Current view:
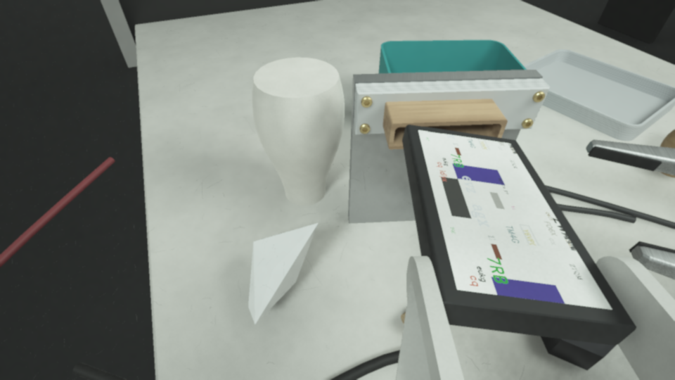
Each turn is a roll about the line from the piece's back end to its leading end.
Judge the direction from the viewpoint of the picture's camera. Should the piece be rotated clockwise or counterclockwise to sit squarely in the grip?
counterclockwise
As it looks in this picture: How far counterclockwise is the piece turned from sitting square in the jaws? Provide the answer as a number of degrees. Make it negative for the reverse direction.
-7.6
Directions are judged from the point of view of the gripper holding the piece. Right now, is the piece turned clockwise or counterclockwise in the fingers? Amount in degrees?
clockwise, 7.6°
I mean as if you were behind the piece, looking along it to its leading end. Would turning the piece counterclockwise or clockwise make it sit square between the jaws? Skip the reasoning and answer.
counterclockwise
